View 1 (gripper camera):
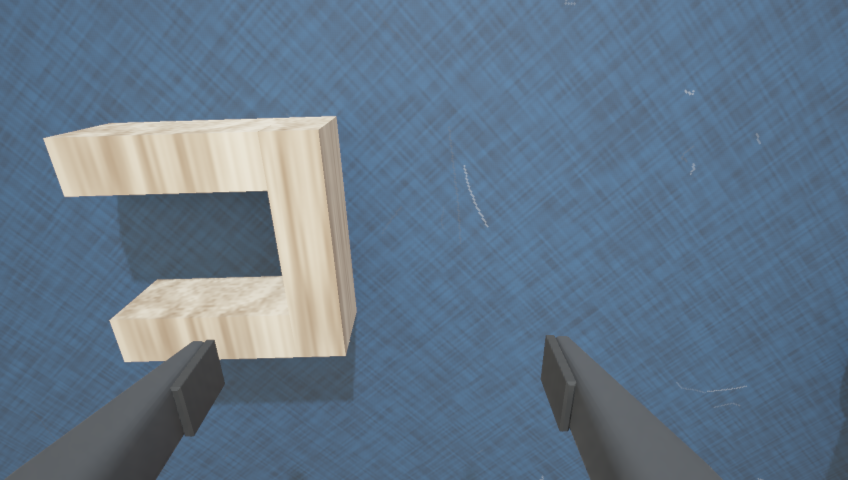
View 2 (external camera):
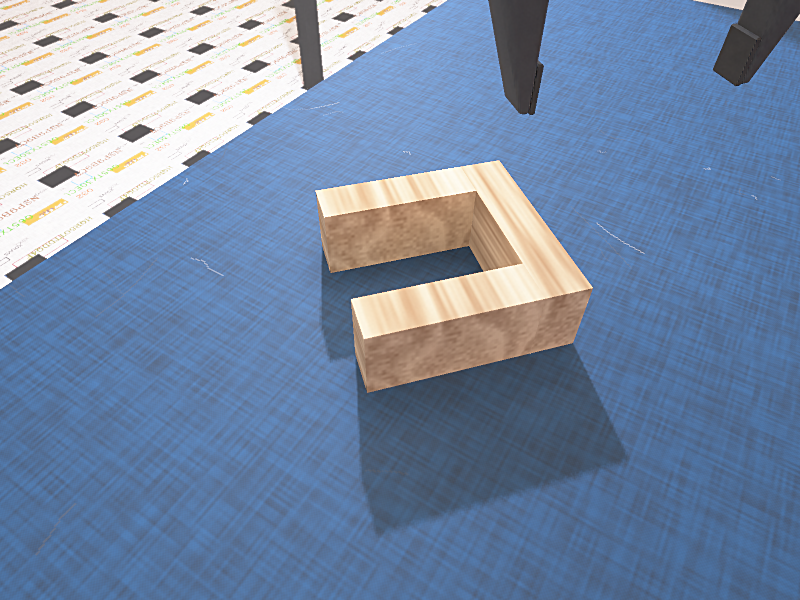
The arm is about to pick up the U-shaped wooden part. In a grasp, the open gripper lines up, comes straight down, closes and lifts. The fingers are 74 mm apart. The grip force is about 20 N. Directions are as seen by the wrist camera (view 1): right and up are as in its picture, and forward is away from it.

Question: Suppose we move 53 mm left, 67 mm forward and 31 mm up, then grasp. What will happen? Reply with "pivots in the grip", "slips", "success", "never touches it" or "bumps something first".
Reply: success
